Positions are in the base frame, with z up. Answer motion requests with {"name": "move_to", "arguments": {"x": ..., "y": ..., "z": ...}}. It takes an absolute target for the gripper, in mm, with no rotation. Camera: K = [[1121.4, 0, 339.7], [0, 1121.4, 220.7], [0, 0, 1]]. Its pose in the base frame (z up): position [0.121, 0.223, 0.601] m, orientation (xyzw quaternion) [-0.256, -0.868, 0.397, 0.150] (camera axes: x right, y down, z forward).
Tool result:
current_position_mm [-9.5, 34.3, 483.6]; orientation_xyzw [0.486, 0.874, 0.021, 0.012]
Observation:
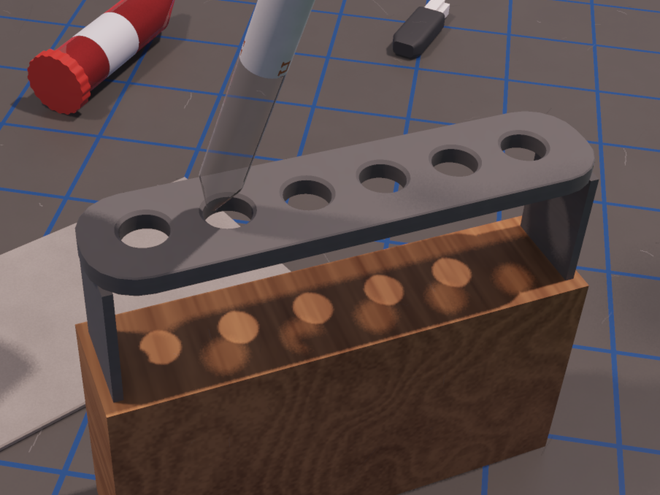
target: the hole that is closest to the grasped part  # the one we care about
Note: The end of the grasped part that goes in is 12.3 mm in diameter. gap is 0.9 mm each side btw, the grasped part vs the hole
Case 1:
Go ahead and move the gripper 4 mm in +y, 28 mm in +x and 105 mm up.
{"name": "move_to", "arguments": {"x": 18.5, "y": 38.3, "z": 588.6}}
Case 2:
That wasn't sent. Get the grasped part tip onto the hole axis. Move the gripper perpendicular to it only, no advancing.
{"name": "move_to", "arguments": {"x": -14.2, "y": 35.1, "z": 483.6}}
